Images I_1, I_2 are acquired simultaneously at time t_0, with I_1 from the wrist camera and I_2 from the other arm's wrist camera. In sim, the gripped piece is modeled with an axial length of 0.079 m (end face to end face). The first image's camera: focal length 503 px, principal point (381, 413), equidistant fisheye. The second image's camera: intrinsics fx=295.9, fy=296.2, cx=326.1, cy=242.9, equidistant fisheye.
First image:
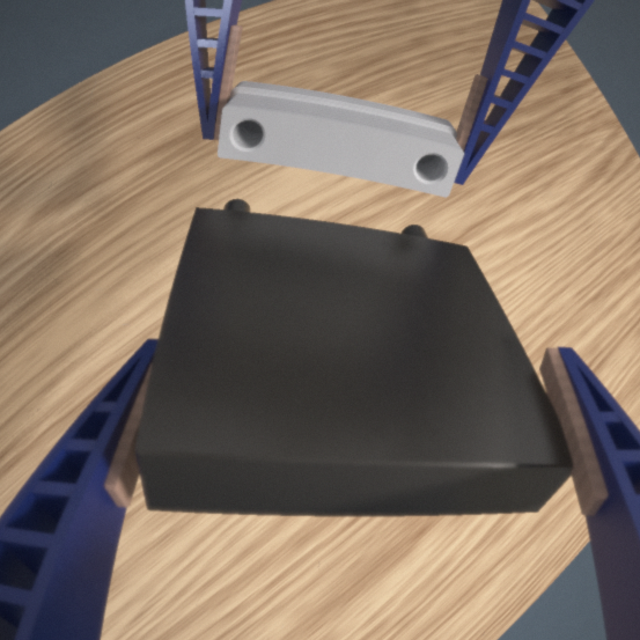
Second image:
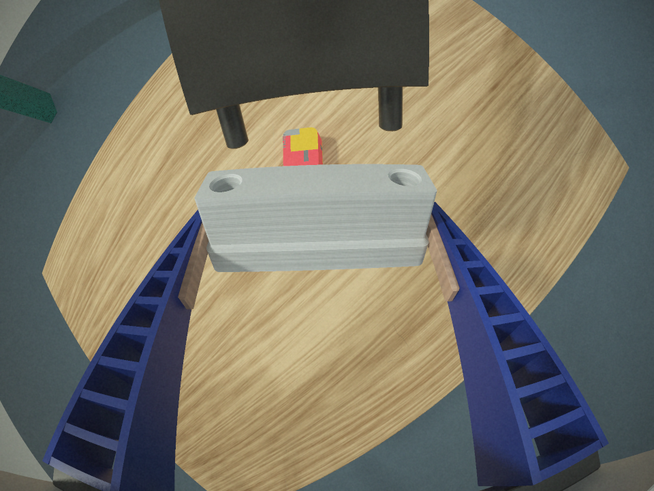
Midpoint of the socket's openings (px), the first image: (340, 149)
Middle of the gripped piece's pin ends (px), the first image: (327, 221)
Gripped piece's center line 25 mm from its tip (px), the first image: (336, 274)
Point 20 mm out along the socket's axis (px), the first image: (340, 179)
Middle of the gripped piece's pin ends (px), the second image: (312, 133)
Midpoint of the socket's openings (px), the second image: (314, 177)
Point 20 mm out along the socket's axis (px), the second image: (312, 98)
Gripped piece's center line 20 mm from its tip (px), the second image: (303, 67)
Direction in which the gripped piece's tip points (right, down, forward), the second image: [0.10, 0.71, 0.69]
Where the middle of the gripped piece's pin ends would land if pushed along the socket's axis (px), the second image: (313, 147)
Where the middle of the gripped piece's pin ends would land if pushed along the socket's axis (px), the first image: (327, 213)
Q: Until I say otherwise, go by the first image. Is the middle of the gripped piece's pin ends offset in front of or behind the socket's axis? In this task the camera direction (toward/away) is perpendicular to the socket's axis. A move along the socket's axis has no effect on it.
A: Behind
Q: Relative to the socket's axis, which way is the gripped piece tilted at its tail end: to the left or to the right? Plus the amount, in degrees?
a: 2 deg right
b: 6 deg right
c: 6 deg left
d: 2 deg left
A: b
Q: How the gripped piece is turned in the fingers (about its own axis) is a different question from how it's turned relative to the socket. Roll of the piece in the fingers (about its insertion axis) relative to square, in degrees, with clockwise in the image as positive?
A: 13°
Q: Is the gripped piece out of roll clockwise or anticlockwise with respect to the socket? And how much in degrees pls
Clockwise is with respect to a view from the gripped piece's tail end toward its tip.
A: 1 deg clockwise
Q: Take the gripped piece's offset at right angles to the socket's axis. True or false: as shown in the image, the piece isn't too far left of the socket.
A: False
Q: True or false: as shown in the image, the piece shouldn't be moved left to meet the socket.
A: True
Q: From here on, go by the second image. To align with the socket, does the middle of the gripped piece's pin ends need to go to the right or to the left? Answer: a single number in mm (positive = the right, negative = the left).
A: 0.2
